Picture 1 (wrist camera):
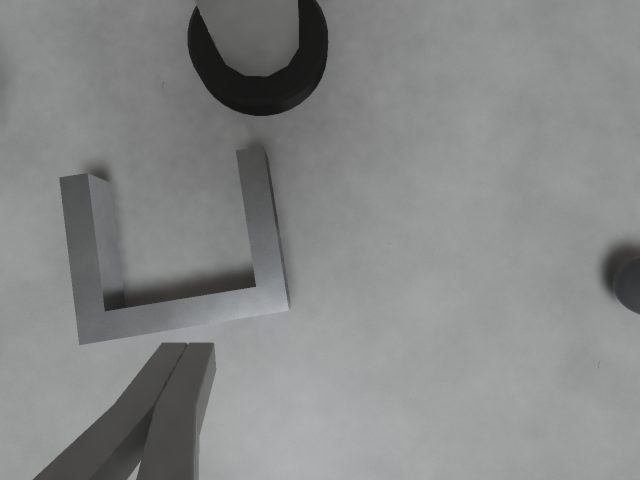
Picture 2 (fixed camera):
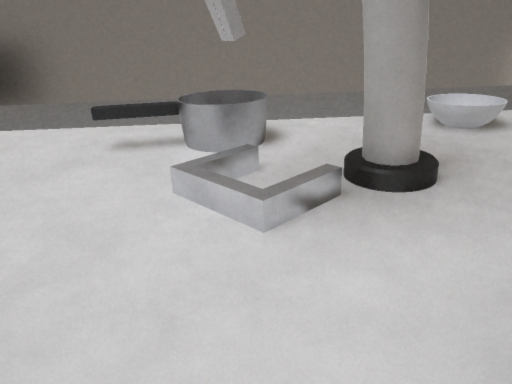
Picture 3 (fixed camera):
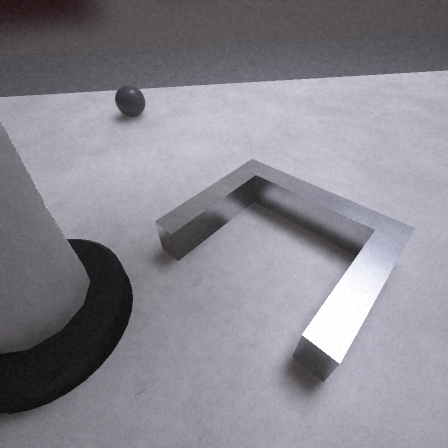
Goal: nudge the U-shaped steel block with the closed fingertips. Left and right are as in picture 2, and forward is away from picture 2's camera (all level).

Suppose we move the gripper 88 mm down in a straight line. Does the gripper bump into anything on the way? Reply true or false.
false
